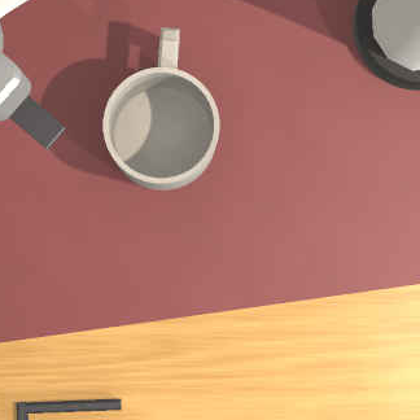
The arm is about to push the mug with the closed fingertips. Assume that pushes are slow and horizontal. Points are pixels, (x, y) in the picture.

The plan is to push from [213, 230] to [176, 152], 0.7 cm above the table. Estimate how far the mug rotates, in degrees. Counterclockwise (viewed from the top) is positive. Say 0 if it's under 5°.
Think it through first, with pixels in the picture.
In the picture, it goes mostly up.
The center of mass is at [163, 123].
The push's line passes through the center of mass.
Pushing up, through the center of mass, slides it with almost no turn.
Answer: 0
